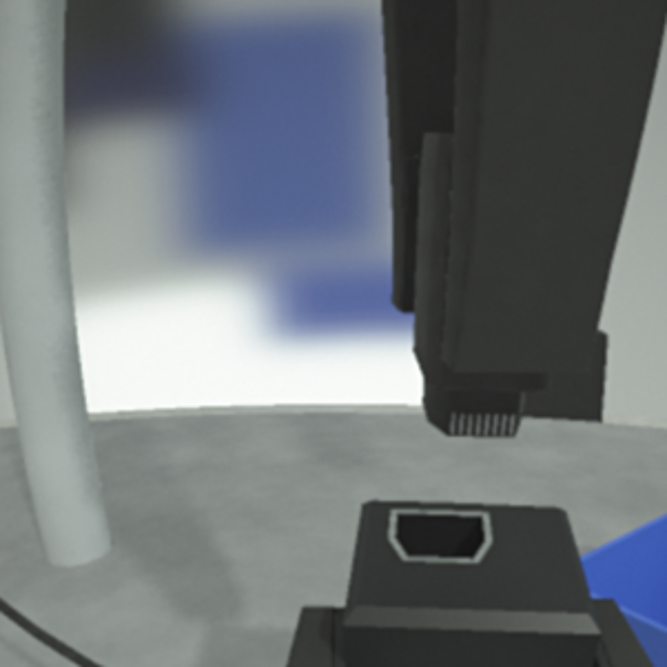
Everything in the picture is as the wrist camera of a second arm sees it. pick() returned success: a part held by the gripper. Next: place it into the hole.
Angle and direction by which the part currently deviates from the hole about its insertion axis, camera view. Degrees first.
7° counterclockwise
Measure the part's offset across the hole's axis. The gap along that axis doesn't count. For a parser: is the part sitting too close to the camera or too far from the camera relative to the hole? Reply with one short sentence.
It is too far from the camera.
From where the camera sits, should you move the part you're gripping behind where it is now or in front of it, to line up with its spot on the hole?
In front
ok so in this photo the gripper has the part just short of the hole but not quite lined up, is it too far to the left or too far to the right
too far to the right
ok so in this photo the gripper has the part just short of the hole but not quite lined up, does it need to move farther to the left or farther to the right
farther to the left
